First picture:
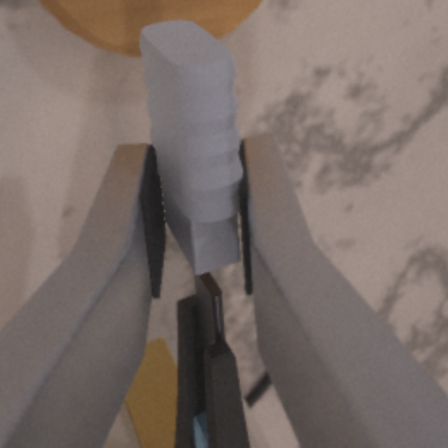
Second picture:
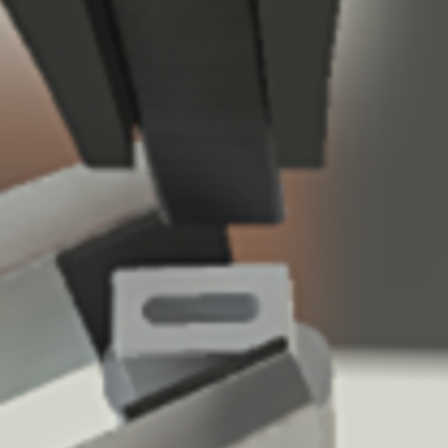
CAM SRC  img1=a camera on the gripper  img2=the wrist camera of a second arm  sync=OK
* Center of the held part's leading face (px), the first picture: [201, 240]
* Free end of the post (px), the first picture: [206, 277]
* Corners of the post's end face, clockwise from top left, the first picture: [191, 263], [201, 259], [223, 293], [212, 297]
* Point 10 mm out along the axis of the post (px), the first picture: [202, 231]
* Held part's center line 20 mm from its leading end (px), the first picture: [191, 136]
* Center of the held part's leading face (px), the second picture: [201, 308]
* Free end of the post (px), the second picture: [223, 213]
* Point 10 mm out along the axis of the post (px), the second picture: [236, 284]
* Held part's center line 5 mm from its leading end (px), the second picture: [208, 338]
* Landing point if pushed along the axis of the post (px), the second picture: [182, 233]
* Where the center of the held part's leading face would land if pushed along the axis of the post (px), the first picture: [205, 292]
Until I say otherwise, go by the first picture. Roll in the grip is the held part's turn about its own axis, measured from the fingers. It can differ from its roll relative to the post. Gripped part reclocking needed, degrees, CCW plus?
-22°
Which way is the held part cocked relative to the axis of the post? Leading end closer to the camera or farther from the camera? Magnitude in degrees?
0°
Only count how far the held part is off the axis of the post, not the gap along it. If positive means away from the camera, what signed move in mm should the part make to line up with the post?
+3.6 mm
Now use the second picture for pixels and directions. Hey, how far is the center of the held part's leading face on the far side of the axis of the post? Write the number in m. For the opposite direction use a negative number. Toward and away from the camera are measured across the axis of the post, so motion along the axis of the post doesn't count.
-0.0009
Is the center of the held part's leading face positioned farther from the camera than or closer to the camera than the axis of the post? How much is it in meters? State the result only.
0.0009 m closer
